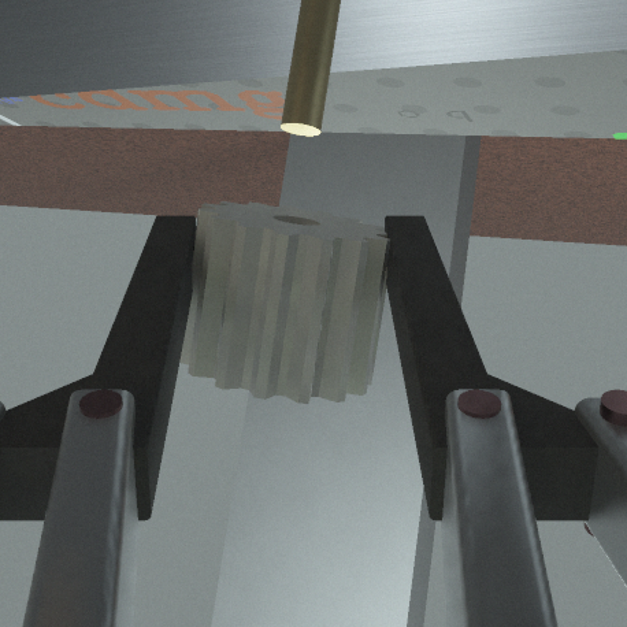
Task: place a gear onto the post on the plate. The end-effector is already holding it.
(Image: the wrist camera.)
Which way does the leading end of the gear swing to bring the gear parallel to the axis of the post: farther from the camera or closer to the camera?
farther

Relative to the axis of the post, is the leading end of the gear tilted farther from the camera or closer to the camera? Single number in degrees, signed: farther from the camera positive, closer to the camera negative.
-20

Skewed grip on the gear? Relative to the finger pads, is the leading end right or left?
right
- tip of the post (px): (300, 129)
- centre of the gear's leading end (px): (296, 220)
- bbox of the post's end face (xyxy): [280, 123, 320, 136]
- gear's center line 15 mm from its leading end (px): (282, 315)
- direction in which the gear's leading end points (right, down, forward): [0.14, -0.98, -0.12]

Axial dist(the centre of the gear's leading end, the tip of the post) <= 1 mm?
no
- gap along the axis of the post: 14.4 mm
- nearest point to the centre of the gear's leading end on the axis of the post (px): (286, 218)
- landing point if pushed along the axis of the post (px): (310, 131)
